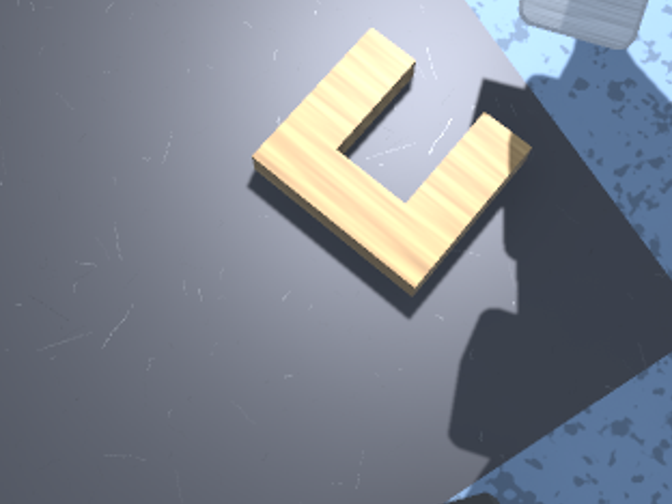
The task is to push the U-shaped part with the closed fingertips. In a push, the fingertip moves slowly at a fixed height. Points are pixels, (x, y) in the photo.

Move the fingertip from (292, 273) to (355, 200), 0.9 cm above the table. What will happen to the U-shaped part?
It slides along with almost no turn.
